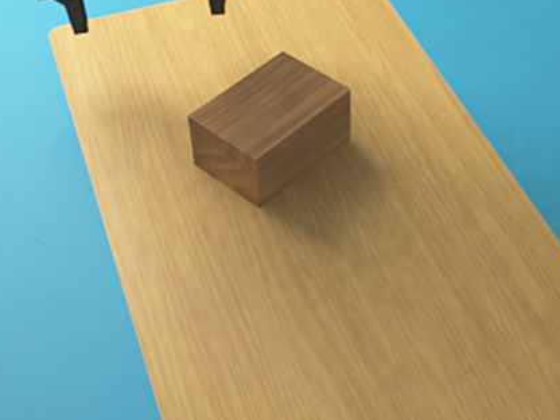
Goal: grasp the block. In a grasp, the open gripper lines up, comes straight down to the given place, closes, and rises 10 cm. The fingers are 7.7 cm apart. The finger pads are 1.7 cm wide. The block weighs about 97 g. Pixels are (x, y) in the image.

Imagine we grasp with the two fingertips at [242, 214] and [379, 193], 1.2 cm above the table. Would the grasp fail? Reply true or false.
true
